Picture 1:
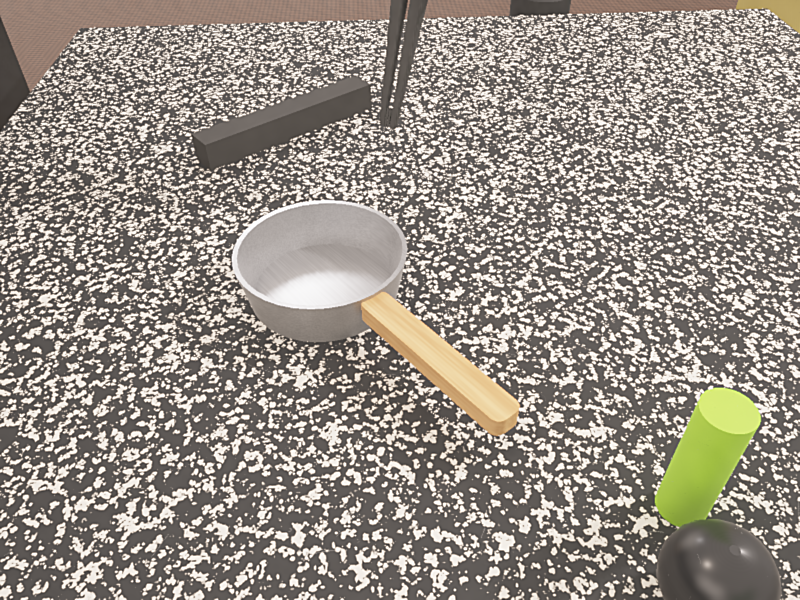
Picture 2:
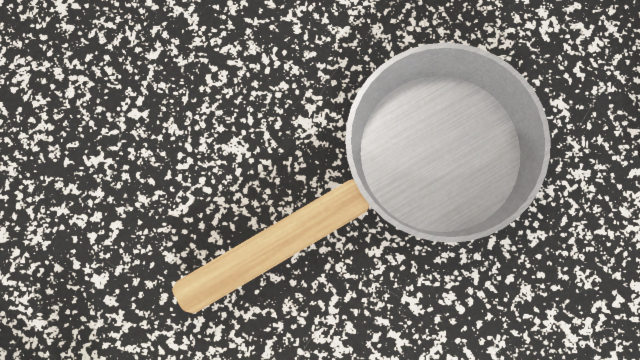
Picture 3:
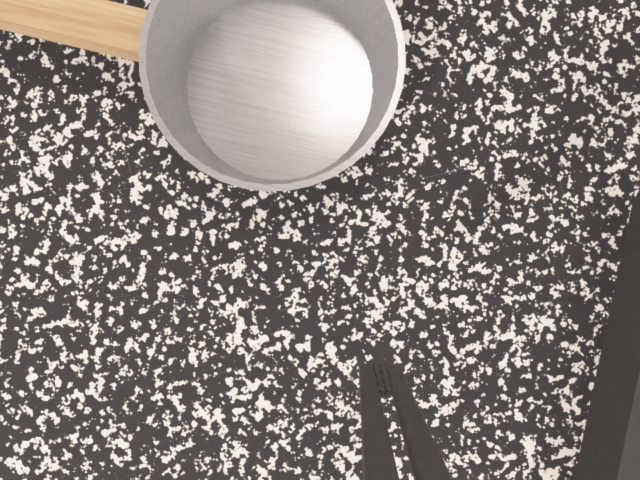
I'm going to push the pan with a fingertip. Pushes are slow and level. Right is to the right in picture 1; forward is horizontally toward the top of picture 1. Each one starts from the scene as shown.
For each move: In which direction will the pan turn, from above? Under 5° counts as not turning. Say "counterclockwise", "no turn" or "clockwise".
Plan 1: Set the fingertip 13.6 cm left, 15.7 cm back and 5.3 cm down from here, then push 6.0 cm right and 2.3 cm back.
counterclockwise
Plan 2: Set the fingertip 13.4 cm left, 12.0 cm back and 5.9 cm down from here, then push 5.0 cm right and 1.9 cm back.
no turn
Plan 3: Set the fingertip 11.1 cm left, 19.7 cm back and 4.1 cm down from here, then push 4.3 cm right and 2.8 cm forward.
no turn
